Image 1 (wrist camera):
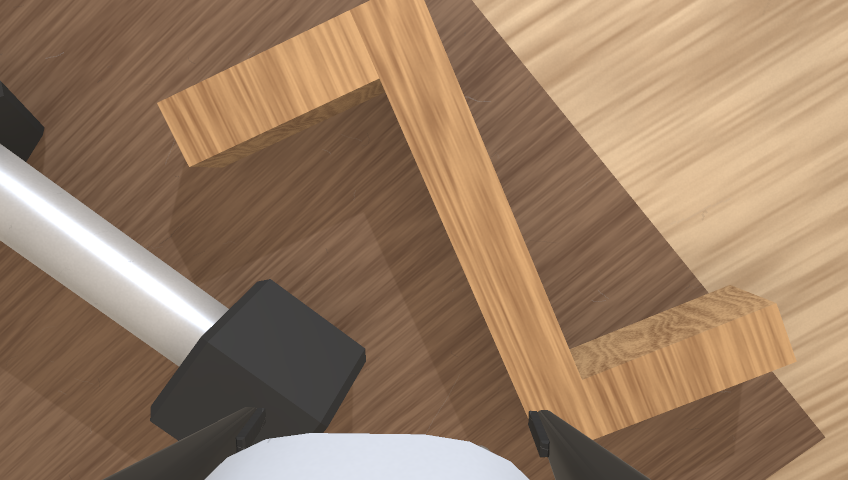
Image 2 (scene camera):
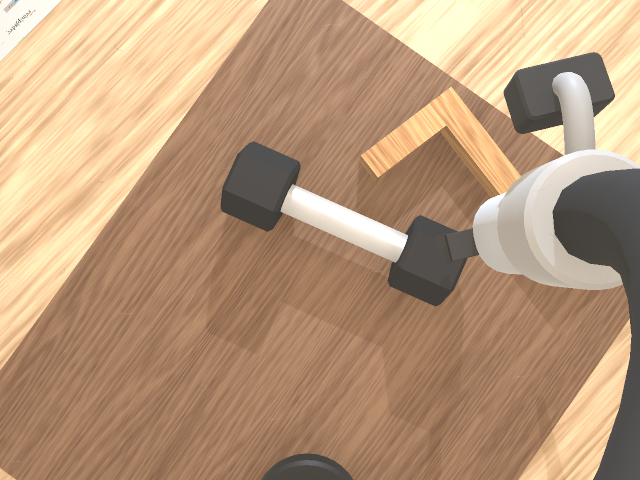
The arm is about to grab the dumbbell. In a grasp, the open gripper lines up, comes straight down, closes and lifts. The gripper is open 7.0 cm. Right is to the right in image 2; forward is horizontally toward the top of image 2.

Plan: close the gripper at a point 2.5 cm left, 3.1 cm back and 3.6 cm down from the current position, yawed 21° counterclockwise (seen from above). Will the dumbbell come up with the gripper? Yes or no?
No
